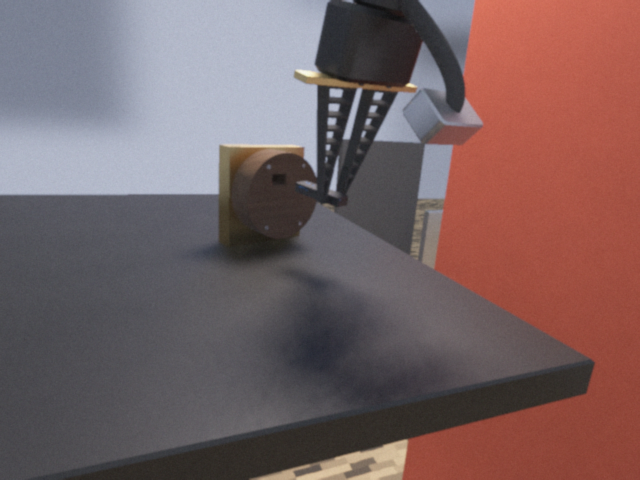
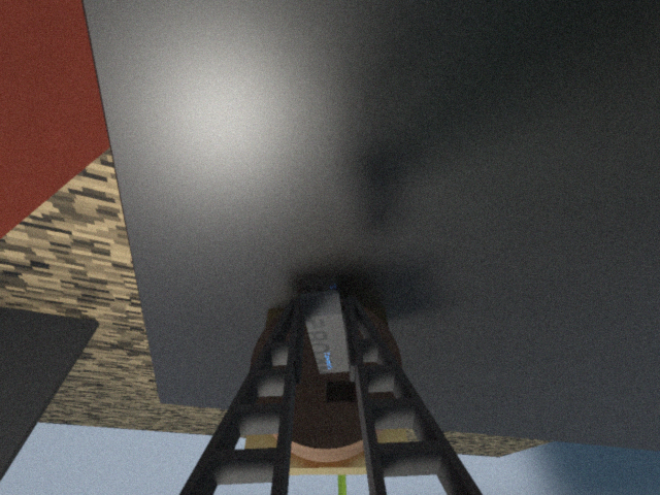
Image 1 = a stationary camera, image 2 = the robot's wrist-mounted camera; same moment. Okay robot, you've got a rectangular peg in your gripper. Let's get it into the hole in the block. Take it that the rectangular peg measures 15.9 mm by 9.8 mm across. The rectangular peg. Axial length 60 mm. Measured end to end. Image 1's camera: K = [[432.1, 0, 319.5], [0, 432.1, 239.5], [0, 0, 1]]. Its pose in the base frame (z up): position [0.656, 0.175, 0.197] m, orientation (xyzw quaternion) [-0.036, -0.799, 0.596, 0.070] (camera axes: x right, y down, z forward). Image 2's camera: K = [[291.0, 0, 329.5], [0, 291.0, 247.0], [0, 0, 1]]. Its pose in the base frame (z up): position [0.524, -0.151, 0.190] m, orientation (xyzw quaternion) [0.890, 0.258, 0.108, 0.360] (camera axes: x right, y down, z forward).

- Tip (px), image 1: [300, 185]
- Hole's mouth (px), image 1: [279, 179]
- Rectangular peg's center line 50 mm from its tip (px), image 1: [335, 199]
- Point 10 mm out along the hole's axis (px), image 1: [284, 181]
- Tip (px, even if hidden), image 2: [335, 364]
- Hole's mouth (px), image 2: [341, 390]
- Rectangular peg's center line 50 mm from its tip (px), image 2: [321, 301]
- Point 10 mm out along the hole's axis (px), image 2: [341, 384]
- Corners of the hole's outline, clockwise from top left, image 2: [326, 380], [355, 380], [356, 401], [326, 401]
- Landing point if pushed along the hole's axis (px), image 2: [334, 388]
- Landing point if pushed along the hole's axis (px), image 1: [282, 180]

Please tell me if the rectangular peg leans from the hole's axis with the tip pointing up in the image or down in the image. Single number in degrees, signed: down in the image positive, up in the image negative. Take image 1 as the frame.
-4

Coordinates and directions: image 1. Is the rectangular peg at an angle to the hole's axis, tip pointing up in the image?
Yes

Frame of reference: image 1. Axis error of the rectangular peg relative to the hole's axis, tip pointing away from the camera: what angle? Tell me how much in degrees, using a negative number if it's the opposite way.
-8

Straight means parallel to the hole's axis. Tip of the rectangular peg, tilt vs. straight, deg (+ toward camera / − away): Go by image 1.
8°

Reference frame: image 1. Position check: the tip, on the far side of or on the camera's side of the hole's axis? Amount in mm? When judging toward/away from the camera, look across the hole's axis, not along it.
Far side, 4 mm

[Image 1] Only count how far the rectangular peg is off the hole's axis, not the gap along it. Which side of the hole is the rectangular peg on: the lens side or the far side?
the far side

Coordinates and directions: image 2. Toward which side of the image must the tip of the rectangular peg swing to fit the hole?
Left

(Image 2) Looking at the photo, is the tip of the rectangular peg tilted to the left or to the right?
To the right.
